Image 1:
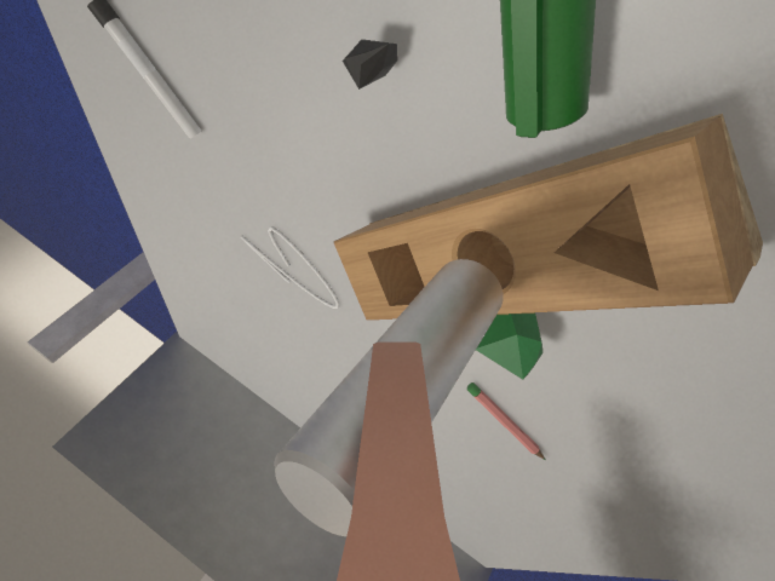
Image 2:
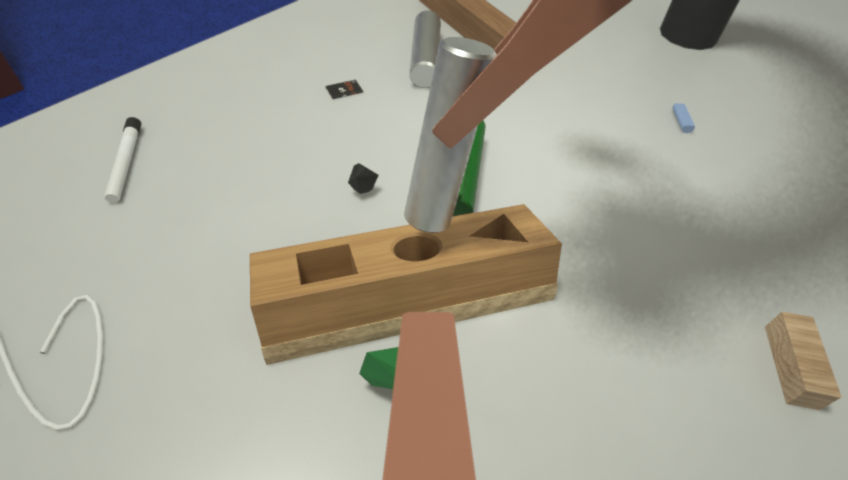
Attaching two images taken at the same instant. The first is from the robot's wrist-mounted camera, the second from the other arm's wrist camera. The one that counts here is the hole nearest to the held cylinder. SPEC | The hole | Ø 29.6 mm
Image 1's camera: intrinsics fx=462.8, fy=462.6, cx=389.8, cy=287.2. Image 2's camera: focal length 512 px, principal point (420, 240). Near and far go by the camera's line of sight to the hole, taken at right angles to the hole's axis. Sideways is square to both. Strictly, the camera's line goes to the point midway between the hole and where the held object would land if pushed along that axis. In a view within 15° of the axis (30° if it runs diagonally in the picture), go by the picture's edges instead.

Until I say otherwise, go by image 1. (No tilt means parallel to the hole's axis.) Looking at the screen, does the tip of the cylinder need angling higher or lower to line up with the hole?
Lower
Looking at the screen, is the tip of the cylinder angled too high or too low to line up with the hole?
Too high
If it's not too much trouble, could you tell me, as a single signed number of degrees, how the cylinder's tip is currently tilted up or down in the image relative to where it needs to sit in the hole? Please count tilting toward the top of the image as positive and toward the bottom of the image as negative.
+10°
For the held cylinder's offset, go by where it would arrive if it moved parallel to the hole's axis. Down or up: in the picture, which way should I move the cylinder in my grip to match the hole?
up
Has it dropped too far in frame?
Yes
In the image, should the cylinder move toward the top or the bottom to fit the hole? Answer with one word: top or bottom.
top
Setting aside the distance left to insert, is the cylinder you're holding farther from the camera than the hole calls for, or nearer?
Nearer
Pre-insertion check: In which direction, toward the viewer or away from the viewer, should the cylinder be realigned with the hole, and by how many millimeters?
Away from the viewer, 5 mm
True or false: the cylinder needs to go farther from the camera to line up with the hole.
True
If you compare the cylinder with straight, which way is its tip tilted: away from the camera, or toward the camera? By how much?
Away from the camera, 8 degrees
